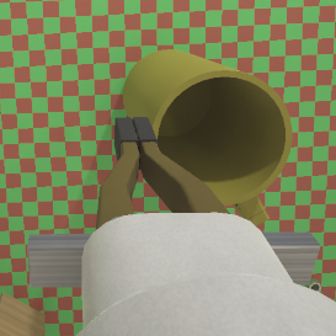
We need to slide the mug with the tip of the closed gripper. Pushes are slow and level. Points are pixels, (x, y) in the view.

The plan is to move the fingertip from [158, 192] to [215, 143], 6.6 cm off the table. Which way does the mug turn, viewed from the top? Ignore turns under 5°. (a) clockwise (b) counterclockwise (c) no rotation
b
